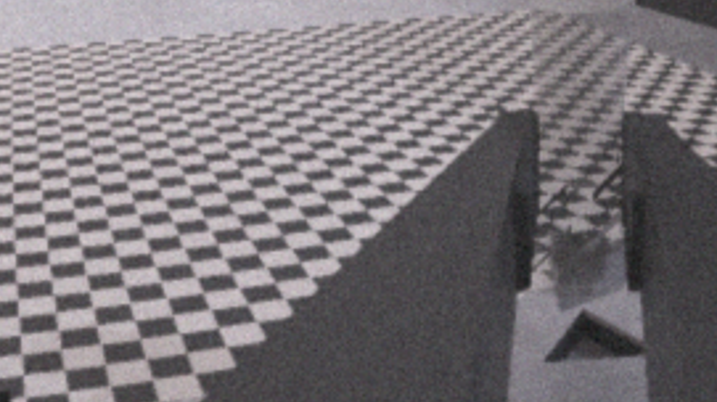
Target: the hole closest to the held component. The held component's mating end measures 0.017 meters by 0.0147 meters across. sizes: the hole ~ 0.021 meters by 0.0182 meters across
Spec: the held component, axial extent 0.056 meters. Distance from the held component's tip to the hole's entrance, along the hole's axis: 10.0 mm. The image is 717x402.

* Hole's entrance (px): (597, 340)
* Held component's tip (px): (579, 291)
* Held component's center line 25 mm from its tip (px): (580, 169)
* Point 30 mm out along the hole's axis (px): (605, 196)
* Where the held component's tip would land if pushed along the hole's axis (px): (577, 337)

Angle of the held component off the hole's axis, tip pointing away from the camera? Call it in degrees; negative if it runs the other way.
2

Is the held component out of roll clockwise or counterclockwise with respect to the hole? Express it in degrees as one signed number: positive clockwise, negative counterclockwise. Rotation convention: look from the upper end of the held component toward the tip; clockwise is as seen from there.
-26

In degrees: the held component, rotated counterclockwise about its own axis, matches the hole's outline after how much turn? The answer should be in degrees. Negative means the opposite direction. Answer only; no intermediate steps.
-26

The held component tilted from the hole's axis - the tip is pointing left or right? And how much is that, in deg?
2° right
